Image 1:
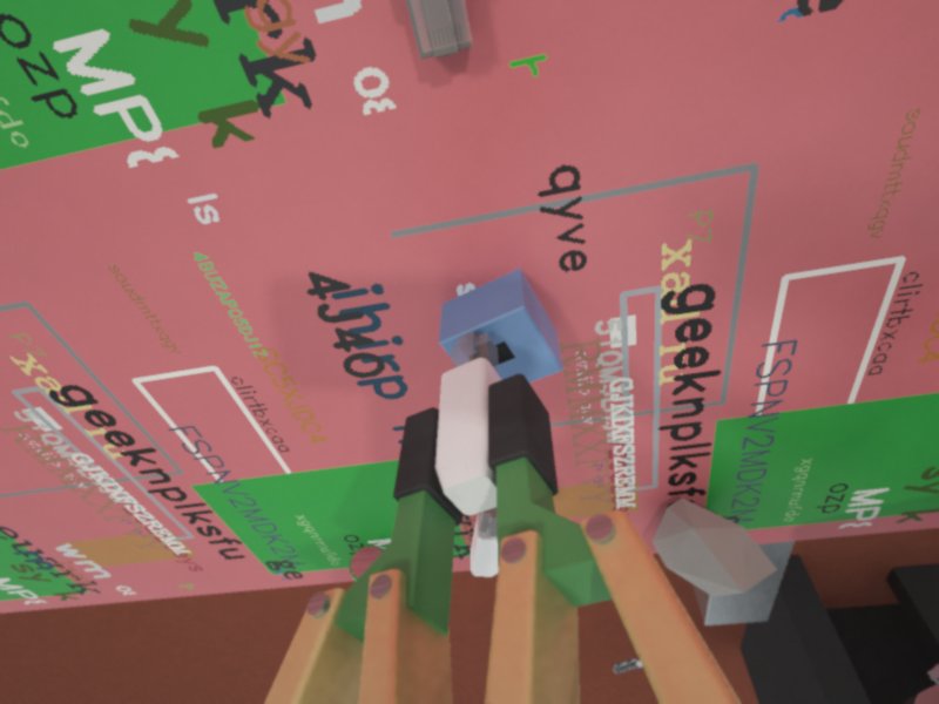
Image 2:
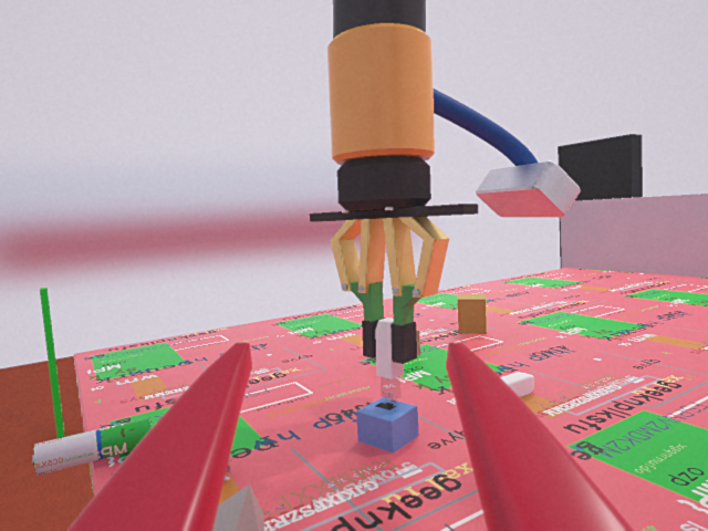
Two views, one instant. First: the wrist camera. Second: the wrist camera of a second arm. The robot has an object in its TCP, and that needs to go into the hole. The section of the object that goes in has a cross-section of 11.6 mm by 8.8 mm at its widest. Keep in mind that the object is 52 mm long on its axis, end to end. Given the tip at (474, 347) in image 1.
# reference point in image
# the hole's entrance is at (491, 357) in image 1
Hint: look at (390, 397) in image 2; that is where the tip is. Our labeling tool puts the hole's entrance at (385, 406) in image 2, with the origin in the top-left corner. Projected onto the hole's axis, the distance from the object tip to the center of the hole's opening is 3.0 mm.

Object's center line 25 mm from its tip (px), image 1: (474, 408)
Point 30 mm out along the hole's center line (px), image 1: (493, 433)
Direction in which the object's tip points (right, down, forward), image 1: [0.00, -0.63, 0.78]
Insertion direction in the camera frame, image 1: [0.01, -0.65, 0.76]
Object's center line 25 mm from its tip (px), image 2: (390, 360)
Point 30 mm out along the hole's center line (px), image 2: (382, 360)
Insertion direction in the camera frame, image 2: [0.06, 0.99, 0.09]
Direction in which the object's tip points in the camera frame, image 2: [0.03, 1.00, 0.09]
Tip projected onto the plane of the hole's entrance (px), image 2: (390, 401)
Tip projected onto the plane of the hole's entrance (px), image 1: (474, 340)

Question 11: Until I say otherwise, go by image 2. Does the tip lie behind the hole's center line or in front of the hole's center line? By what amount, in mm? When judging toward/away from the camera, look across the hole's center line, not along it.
Behind, 7.2 mm

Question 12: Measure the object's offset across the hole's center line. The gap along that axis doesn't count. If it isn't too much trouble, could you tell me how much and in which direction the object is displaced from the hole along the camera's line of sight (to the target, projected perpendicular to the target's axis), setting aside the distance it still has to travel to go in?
7.2 mm away from the camera

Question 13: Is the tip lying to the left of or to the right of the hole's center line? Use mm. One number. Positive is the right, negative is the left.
3.8

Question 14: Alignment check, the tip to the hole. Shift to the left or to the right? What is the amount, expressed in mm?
Left, 3.8 mm

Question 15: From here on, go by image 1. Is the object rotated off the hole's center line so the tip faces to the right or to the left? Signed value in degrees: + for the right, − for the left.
-1
